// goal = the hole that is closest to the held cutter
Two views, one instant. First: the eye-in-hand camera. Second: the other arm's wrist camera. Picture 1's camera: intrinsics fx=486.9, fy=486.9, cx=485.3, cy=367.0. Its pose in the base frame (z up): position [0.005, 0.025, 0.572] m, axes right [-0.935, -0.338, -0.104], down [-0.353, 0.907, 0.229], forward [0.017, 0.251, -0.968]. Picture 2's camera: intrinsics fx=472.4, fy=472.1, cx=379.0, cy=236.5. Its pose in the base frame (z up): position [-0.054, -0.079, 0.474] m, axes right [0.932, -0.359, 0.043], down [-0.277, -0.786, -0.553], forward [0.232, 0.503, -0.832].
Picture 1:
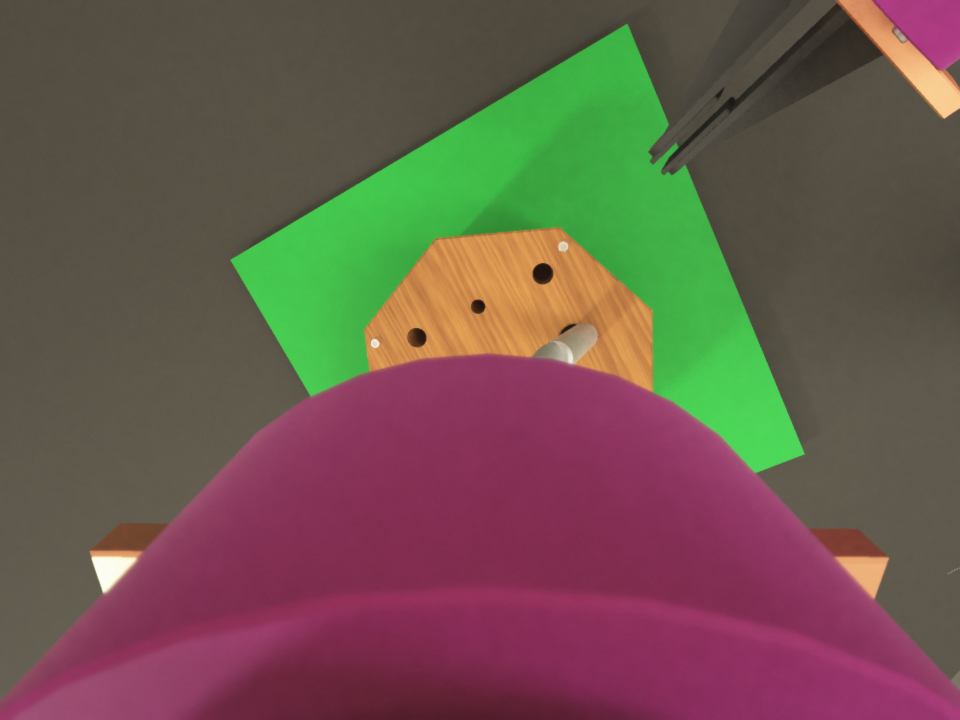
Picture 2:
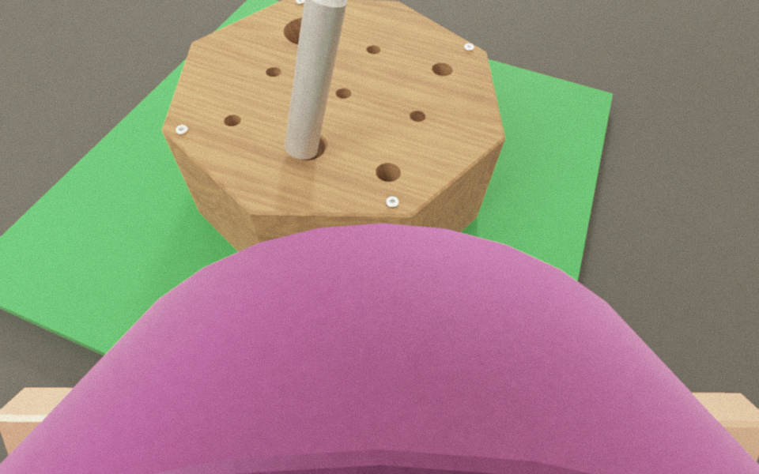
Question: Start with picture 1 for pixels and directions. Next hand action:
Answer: Swing the held cutter's back end 15° right, pivoting on its leading end. Shift the held cutter 5 mm left and 2 mm down in the image. Then push it straight in.
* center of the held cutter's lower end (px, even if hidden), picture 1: (584, 335)
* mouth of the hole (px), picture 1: (574, 338)
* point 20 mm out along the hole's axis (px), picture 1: (577, 346)
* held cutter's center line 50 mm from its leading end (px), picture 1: (561, 353)
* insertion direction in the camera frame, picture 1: [0.10, -0.23, 0.97]
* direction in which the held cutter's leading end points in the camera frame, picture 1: [0.36, -0.20, 0.91]
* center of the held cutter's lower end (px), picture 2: (300, 151)
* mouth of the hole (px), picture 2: (307, 145)
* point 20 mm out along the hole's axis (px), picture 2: (303, 107)
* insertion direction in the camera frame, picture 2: [-0.04, 0.55, 0.83]
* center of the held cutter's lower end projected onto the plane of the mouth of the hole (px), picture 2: (300, 153)
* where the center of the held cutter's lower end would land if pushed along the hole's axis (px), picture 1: (584, 335)

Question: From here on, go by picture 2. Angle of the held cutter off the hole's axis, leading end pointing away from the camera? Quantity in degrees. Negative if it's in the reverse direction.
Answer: -7
